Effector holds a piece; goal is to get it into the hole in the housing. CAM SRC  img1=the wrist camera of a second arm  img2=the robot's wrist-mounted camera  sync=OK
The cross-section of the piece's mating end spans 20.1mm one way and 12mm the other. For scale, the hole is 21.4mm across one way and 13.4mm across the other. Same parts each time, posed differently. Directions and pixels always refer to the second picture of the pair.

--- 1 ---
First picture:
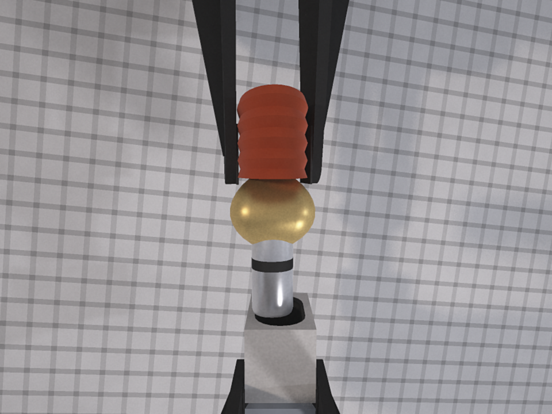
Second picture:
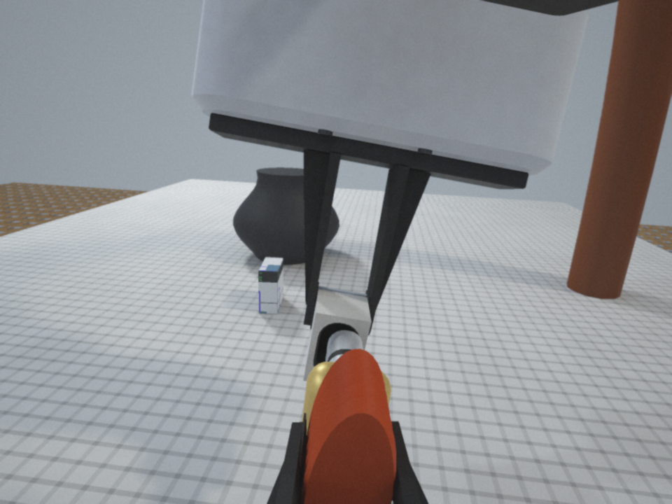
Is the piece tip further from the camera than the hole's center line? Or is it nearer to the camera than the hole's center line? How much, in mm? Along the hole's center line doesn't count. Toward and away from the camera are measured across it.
0 mm
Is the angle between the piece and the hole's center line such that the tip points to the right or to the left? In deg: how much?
0°
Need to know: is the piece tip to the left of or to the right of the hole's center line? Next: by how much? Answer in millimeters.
2 mm right
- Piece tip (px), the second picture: (343, 354)

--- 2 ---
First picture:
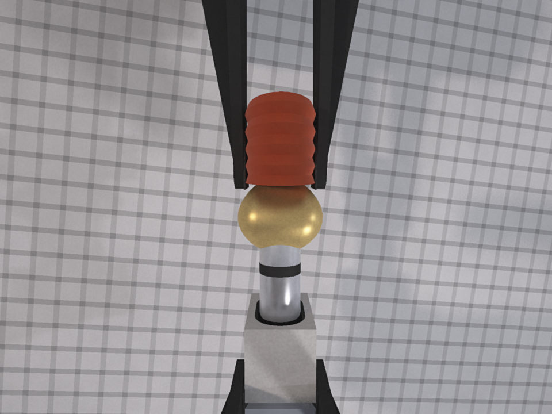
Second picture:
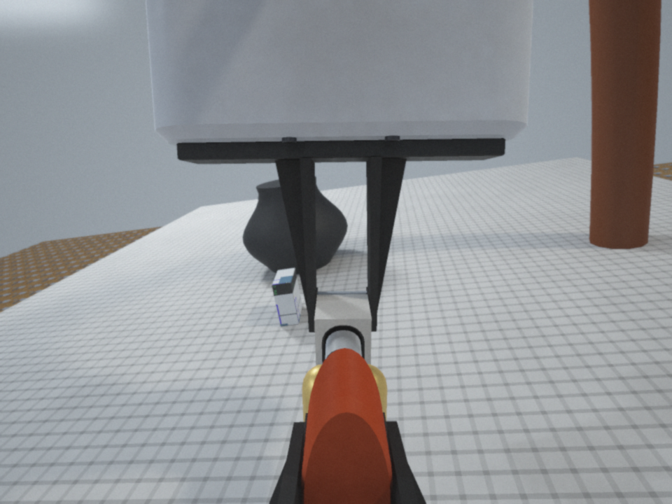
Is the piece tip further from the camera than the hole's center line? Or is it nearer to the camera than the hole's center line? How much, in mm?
0 mm
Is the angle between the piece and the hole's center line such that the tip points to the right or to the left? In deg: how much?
0°
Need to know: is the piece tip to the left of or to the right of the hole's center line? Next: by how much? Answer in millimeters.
0 mm
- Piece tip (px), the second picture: (343, 354)

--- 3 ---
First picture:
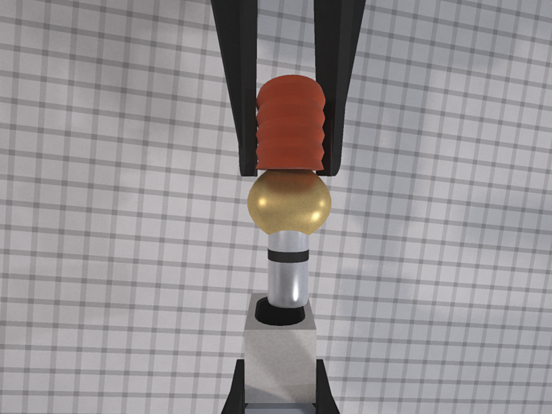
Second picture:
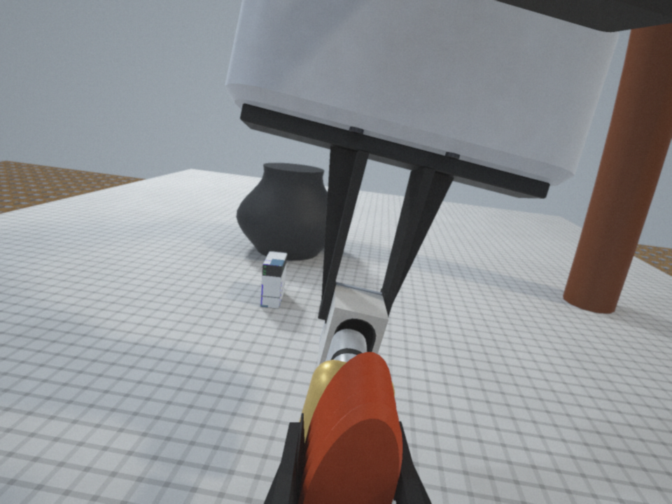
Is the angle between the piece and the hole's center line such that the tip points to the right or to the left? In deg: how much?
1° right
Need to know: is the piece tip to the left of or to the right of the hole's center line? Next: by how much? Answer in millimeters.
2 mm left
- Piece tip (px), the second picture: (345, 353)

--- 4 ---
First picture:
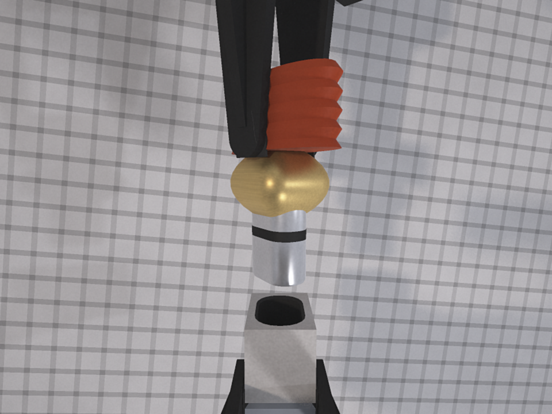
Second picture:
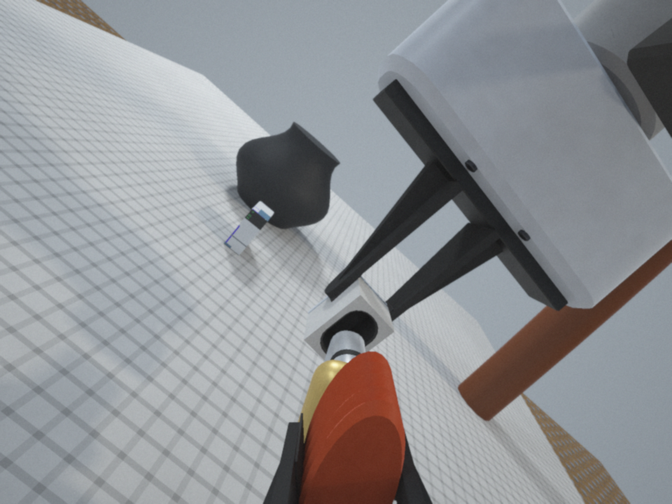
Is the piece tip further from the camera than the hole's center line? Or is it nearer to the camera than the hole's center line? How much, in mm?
2 mm further
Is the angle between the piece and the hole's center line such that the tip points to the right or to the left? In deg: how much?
0°
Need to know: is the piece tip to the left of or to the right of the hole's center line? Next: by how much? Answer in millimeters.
2 mm left
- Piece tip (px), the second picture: (343, 355)

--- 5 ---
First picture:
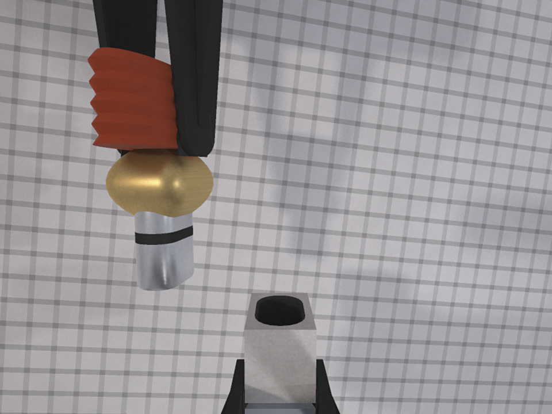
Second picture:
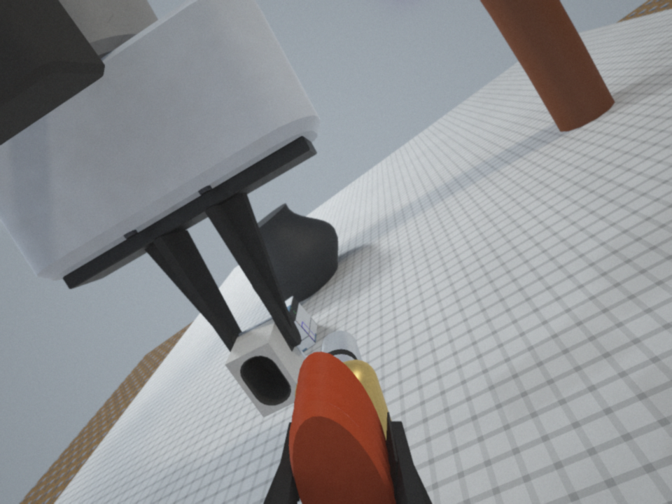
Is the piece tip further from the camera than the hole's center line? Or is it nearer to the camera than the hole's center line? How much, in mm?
21 mm nearer
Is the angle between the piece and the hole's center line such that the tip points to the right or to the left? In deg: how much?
0°
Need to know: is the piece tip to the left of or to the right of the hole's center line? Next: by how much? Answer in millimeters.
27 mm right
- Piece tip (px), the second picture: (343, 354)

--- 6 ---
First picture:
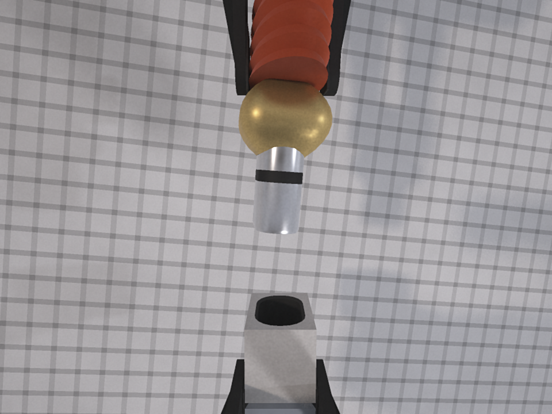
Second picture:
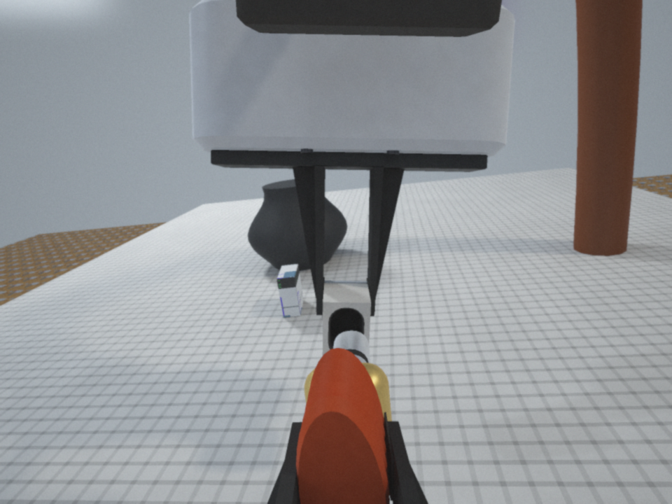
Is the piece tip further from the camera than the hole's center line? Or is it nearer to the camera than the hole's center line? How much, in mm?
5 mm nearer
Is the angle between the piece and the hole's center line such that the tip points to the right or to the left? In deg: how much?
4° right
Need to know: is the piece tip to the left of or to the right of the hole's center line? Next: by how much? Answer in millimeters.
2 mm right
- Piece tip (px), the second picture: (352, 355)
